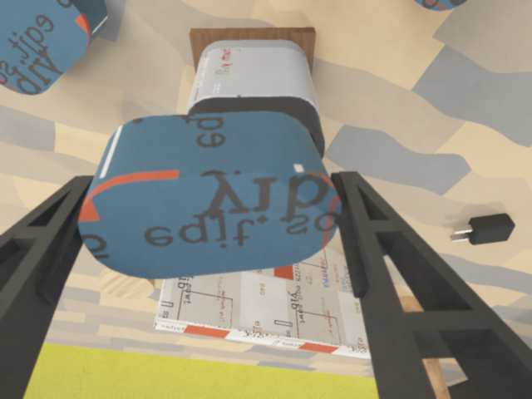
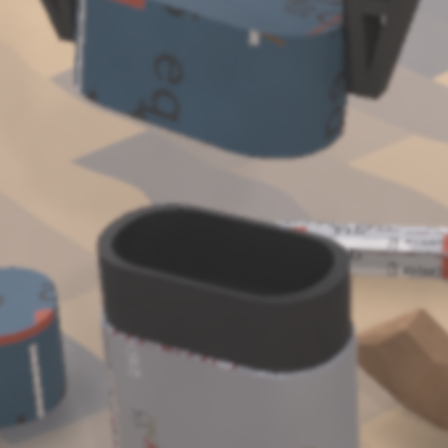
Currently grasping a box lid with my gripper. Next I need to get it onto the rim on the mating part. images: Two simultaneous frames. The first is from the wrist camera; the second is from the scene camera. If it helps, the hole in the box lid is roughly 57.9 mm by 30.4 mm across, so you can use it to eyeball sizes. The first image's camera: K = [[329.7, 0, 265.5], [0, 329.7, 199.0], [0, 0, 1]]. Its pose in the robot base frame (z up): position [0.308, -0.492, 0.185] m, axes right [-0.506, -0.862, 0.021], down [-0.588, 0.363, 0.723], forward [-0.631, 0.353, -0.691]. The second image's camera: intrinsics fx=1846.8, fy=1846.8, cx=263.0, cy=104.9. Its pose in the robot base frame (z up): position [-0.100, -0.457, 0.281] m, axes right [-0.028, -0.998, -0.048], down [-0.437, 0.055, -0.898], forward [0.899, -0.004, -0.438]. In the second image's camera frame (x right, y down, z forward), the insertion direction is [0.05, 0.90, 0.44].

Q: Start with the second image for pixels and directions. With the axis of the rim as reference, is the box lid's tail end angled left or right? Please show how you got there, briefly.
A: Leading end at (207, 102)
20 mm back along its center line: (215, 17)
If it were straight, that would be at (201, 17)
The difference has a component of 13.3 px right
At about 4.73 px/mm, that's 13.3 / 4.73 = 2.8 mm
Its tail end leans asin(2.8 / 20) = 8° that way, so its leading end points left
So: right
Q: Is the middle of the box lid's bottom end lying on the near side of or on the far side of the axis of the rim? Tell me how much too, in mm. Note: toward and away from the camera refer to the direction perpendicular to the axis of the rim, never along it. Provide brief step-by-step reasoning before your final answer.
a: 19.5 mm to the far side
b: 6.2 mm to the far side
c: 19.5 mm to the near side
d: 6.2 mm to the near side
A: The second image: leading end at (207, 102), rim at (221, 250)
The first image: leading end at (214, 164), rim at (252, 152)
Let g be the gap along the axis, d the offset away from the second image's camera, and s the offset to the right in the second image
s ≈ -0.9 mm
In the second image it looks 32.0 mm out along the axis: 0.86 g + 0.51 d = 32.0
In the first image it looks 3.6 mm out along the axis: 0.62 g - 0.65 d - 0.44 s = 3.6
Solving: g = 25.6 mm, d = 19.5 mm
So: a
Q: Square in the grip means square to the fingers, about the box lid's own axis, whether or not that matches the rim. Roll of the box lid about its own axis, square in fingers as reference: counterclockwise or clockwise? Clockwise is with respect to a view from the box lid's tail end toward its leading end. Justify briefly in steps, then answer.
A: Across its leading end, its midline runs from (90, 62) to (332, 146)
Square in the fingers, that would run from (88, 63) to (334, 144)
So it's rolled about 2° clockwise
So: clockwise
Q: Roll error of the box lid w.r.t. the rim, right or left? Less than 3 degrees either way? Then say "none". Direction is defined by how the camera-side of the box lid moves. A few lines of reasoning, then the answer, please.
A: Across its leading end, its midline runs from (90, 62) to (332, 146)
Matched to the rim, that would run from (87, 63) to (334, 144)
So it's rolled about 2° left
So: none
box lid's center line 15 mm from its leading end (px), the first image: (216, 196)
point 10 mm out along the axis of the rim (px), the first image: (252, 169)
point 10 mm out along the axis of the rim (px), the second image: (219, 209)
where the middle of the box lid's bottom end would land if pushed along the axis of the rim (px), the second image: (214, 206)
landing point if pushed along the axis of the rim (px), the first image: (220, 118)
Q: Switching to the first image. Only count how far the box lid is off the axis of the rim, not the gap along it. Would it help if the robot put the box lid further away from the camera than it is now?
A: Yes
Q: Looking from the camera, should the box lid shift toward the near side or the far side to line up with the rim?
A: Far side
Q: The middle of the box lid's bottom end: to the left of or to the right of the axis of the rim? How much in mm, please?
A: 12.8 mm left
